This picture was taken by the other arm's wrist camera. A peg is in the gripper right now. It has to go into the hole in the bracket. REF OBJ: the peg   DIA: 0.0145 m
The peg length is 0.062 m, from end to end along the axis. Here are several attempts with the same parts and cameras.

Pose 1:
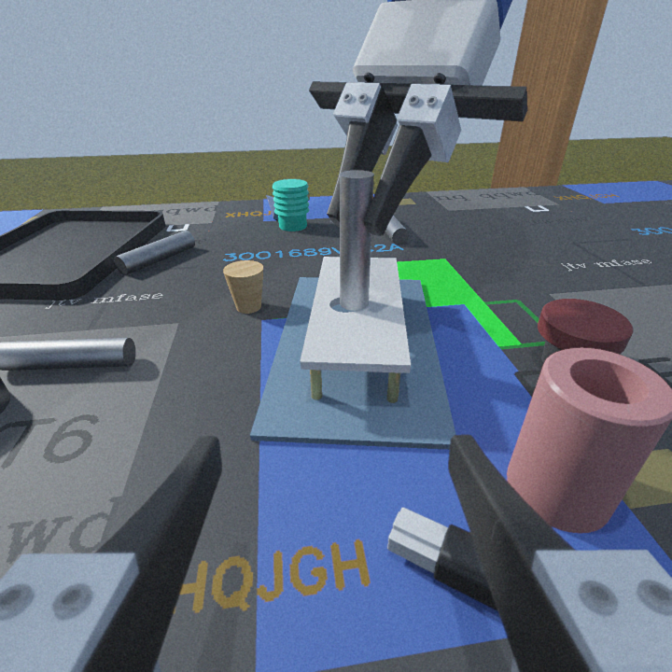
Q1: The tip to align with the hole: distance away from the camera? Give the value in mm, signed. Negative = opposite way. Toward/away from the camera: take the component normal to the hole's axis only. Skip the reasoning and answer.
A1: 0.0
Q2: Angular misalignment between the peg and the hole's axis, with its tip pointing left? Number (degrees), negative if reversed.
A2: 0
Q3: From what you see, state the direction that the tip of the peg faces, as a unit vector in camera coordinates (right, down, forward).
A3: [0.01, 0.83, 0.56]

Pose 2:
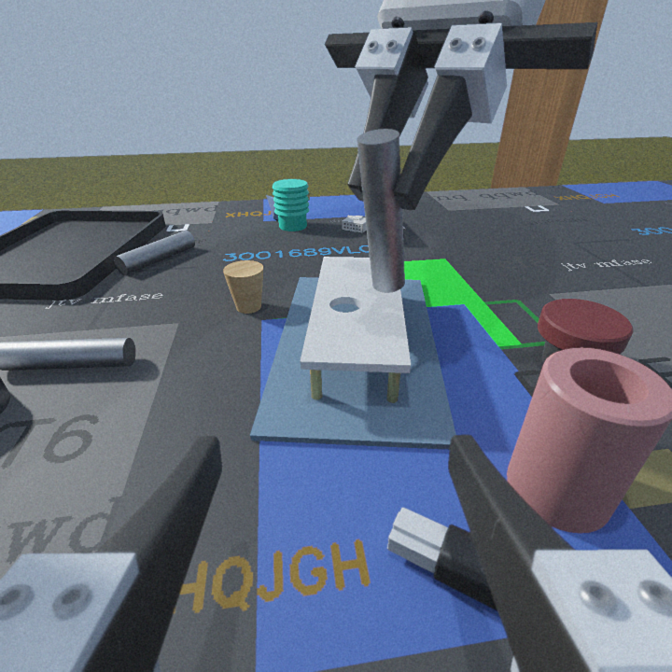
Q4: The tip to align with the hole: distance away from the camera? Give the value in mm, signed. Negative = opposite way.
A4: 14.9
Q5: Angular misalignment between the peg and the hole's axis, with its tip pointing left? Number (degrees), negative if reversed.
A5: -7
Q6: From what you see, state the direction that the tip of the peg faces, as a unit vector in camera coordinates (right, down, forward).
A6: [0.15, 0.72, 0.67]

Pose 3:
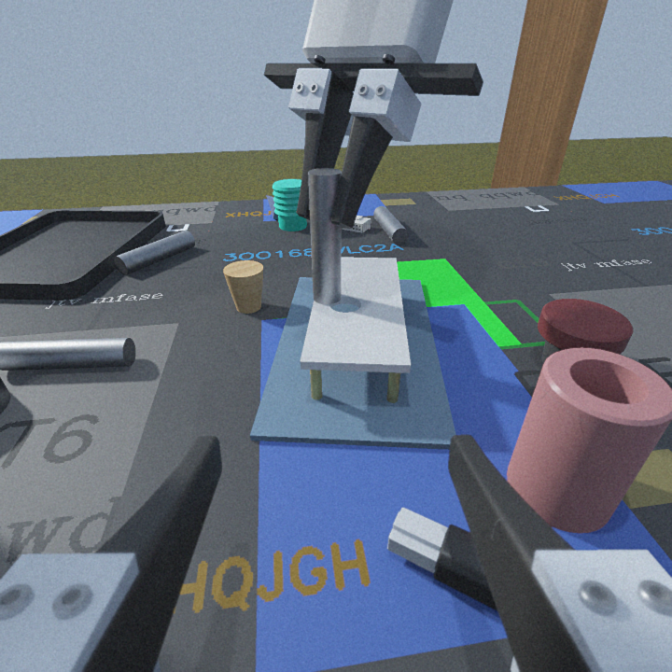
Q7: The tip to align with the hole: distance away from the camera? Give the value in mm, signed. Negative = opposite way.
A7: -6.7
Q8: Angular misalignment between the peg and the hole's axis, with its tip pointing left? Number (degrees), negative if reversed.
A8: 0
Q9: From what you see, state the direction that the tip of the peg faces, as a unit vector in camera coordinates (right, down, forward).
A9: [0.00, 0.83, 0.55]

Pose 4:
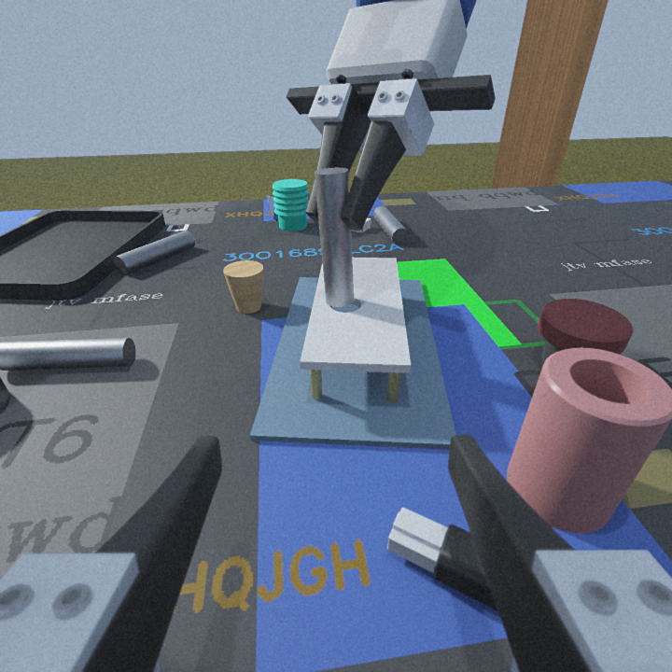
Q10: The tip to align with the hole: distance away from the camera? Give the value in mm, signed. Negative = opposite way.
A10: -2.1
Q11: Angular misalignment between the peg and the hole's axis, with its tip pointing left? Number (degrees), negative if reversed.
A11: -3
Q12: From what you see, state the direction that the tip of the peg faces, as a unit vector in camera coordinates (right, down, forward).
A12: [0.06, 0.85, 0.53]

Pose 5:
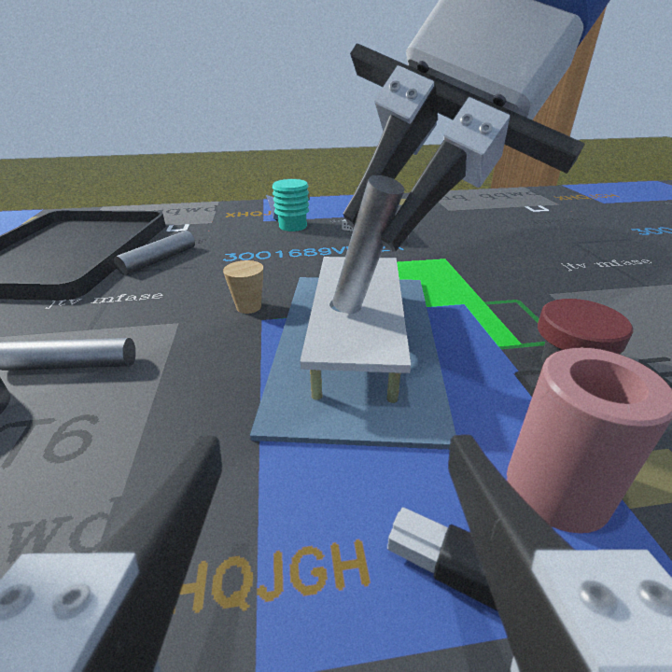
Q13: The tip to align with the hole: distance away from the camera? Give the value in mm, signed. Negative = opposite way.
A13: 5.4
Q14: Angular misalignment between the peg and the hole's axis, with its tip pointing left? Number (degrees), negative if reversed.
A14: 14
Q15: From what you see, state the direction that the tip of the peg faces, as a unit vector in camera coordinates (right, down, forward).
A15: [-0.23, 0.68, 0.69]

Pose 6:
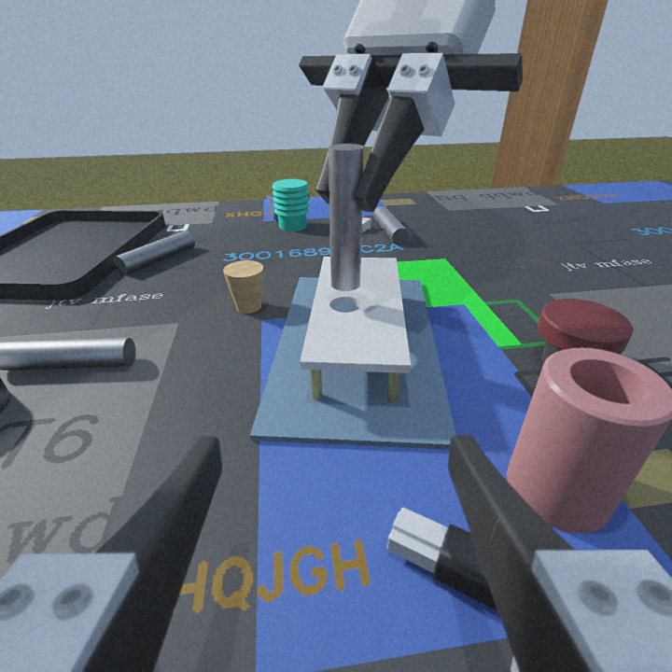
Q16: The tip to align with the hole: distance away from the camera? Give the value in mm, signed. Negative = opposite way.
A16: 0.0
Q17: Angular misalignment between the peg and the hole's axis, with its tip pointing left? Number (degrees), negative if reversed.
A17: 0
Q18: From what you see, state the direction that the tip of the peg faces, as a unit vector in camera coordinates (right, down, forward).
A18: [0.01, 0.83, 0.56]
